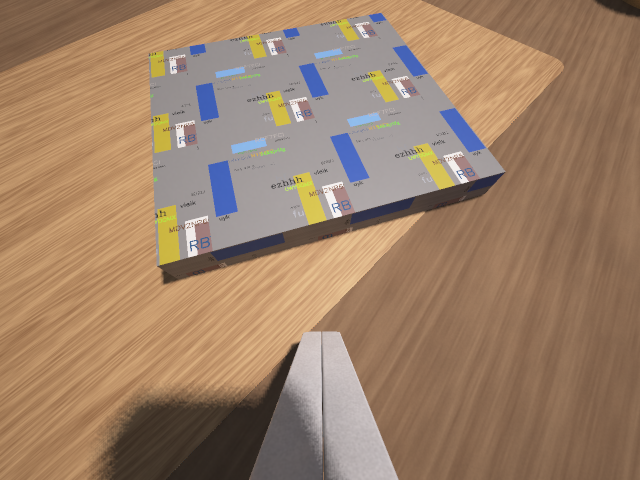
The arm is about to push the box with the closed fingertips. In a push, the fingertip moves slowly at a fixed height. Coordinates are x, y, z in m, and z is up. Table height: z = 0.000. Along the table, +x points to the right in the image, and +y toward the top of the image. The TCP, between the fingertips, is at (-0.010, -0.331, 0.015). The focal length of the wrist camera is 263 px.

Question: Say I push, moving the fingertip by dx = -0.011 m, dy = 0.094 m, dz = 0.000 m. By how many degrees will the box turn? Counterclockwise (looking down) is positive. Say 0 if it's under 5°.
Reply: 0

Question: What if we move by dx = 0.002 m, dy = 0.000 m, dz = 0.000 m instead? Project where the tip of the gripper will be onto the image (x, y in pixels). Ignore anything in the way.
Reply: (325, 338)

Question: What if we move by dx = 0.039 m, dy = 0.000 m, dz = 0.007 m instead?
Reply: (420, 336)

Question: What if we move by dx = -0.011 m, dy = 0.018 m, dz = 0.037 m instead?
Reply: (287, 269)

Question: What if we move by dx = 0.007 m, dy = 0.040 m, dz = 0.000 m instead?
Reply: (335, 250)

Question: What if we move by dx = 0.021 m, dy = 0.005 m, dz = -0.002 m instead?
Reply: (369, 327)
